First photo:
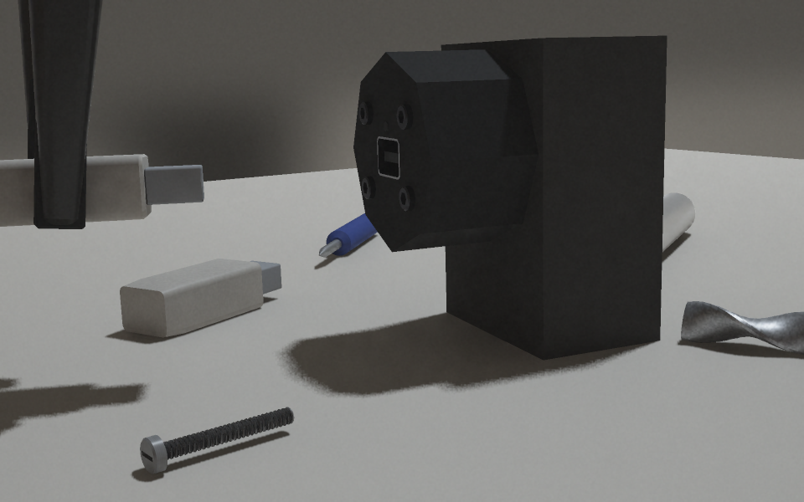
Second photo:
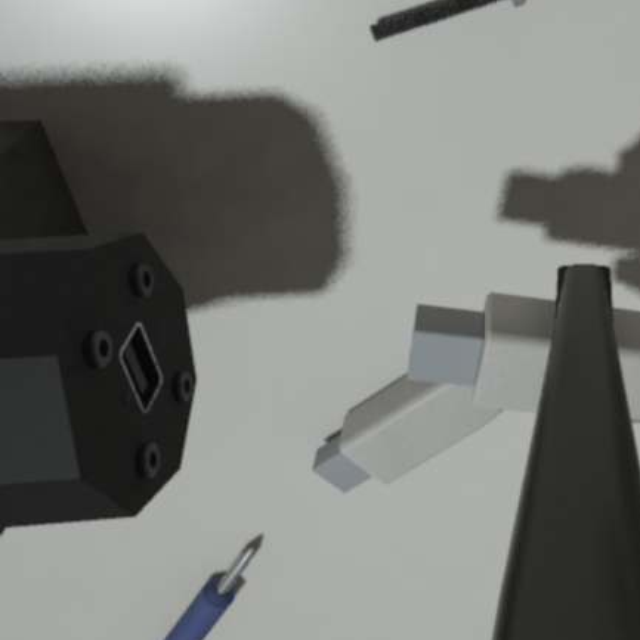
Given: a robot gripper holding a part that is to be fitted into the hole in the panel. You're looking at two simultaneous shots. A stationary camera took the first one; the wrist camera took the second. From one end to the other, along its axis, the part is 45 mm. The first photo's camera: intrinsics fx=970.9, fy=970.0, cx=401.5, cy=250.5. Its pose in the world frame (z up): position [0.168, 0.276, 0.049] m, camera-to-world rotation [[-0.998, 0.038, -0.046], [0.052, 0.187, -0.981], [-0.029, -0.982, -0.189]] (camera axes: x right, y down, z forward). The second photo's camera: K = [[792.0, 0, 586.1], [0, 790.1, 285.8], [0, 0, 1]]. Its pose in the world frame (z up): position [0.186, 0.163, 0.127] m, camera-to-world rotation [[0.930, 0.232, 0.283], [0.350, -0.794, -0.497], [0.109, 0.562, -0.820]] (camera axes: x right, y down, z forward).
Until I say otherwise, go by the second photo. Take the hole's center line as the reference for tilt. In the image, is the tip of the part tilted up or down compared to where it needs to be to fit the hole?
up
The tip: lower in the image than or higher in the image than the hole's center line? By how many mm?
1.2 mm higher
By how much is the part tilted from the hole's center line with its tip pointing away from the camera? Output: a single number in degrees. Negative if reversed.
-8.1
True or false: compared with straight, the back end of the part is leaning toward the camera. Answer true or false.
false
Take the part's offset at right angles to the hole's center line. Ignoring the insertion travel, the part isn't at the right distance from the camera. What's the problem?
It's too far from the camera.
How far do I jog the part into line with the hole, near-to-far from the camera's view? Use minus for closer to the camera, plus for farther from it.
-2.2 mm
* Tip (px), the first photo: (202, 182)
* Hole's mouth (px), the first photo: (388, 157)
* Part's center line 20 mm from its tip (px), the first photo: (97, 187)
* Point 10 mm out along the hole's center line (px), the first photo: (343, 160)
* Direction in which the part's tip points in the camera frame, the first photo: [0.98, -0.06, 0.17]
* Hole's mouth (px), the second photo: (141, 368)
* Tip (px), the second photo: (411, 341)
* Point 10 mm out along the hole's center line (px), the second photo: (211, 363)
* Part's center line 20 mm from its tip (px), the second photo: (537, 355)
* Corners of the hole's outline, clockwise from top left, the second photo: (138, 323), (161, 379), (144, 412), (119, 355)
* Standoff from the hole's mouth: 39.4 mm
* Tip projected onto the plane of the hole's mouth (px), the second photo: (148, 359)
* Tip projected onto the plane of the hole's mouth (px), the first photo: (388, 169)
